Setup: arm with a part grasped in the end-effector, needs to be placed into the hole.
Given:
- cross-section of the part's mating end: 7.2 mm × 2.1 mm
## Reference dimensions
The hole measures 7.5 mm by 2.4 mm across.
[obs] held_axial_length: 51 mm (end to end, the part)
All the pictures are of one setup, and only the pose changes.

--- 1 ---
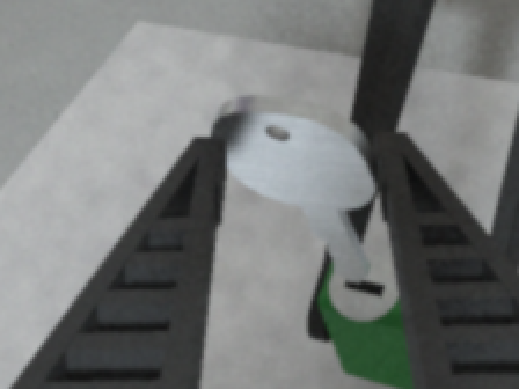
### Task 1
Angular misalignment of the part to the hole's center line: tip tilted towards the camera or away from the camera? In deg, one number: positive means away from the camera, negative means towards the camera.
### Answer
-3
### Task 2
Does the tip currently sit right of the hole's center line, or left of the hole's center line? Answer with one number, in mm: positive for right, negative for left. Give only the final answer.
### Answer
-1.2
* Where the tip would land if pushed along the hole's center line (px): [360, 296]

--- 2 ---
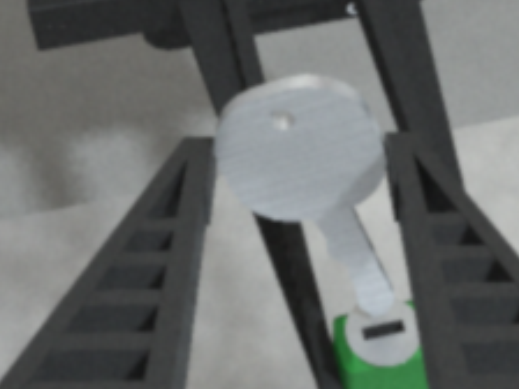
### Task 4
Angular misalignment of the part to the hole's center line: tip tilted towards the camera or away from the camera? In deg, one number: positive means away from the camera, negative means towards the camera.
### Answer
-8
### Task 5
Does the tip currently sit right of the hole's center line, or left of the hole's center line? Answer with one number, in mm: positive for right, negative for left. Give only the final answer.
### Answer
-0.6
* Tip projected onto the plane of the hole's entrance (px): [380, 319]

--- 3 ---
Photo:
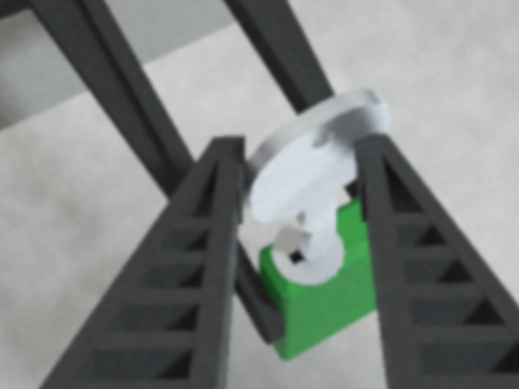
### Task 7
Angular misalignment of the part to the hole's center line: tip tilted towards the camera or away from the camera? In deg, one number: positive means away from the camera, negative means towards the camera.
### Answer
5
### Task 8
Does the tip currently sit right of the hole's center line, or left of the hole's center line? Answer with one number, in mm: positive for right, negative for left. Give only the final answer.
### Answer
1.4
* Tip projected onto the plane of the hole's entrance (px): [315, 254]

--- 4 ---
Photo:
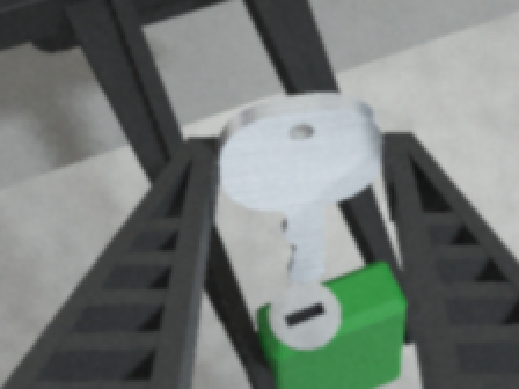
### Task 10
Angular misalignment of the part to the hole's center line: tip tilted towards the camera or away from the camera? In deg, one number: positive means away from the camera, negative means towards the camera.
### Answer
0
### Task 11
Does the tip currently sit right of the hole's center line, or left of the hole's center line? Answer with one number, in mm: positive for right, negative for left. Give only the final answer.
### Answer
0.0
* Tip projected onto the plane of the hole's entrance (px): [304, 297]

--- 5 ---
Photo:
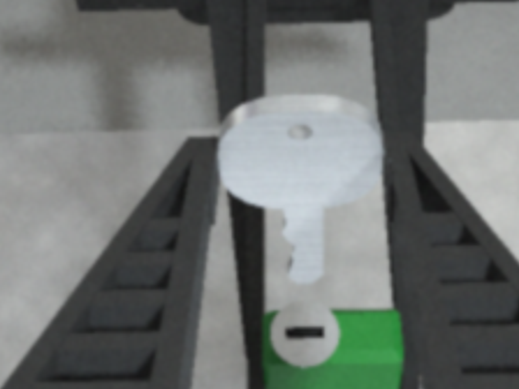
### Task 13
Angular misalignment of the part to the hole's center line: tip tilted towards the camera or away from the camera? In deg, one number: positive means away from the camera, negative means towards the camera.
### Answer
0
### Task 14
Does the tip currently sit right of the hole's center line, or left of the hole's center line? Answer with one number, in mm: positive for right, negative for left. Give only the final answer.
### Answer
0.0
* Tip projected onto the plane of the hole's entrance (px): [304, 332]

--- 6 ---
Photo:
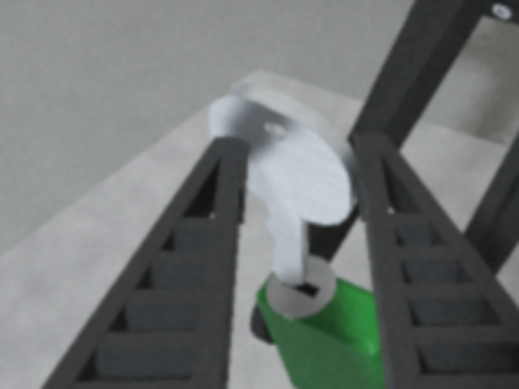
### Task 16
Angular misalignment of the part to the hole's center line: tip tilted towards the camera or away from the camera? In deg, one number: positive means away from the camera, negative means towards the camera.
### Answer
12
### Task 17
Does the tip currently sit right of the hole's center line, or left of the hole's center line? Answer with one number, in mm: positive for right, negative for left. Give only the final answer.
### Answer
-1.7
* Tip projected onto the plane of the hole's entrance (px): [292, 289]

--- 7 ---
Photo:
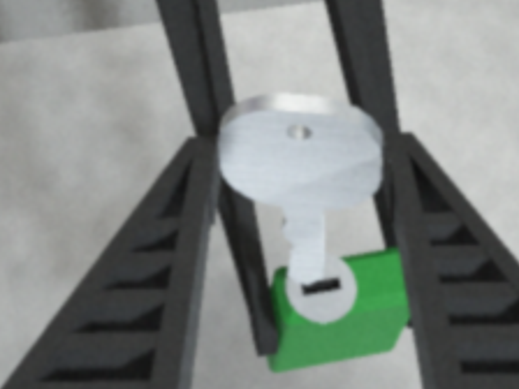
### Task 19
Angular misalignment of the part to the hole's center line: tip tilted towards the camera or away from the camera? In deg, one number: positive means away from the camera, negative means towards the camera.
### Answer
-5
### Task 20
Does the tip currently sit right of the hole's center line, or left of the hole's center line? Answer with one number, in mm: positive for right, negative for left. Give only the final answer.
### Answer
-3.5
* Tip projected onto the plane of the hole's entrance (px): [299, 291]

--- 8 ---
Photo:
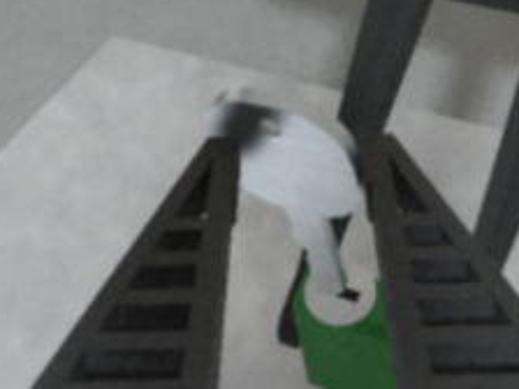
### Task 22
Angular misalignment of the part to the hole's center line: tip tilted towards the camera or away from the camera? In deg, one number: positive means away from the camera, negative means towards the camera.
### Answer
-3
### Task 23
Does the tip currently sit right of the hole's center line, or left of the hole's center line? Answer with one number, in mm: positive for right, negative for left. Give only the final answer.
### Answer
-1.6
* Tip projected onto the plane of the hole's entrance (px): [333, 308]
